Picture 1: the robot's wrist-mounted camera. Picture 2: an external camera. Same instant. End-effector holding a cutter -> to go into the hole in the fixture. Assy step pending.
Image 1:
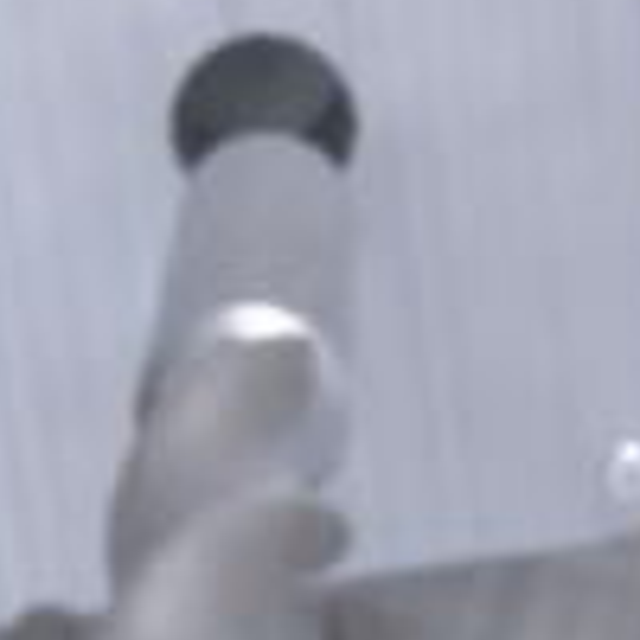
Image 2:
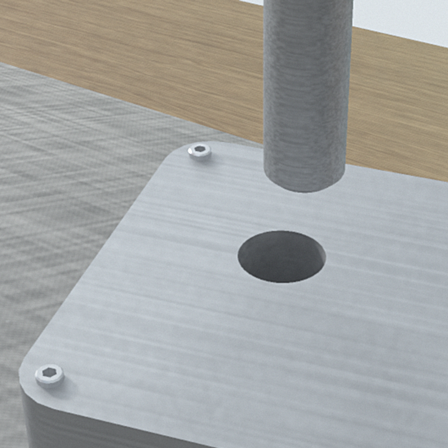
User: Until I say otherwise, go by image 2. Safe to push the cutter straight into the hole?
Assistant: Not yet. Tilt the cutter's rear end 2° farther from the camera, pivoting on its leading end. Move the cutter 3.0 mm left and 1.3 mm farther from the camera. Then push it straight in.

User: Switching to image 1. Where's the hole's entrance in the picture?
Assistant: [263, 126]

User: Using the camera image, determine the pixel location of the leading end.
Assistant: [267, 215]

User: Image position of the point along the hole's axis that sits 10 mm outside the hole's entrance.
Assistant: [265, 152]

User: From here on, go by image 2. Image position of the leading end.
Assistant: [304, 173]

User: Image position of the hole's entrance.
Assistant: [281, 256]

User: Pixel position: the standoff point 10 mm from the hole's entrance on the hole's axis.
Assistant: [283, 204]

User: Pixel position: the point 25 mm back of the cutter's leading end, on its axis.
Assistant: [307, 25]

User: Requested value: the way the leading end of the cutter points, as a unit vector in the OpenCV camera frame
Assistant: [0.01, 0.75, 0.66]

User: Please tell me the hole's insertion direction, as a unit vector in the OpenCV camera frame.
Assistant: [-0.01, 0.77, 0.63]

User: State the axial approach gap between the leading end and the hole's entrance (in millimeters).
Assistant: 16.6 mm

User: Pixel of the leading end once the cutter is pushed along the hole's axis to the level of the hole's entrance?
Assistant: [300, 261]

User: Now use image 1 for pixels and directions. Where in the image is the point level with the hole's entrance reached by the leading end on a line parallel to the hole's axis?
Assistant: [263, 169]
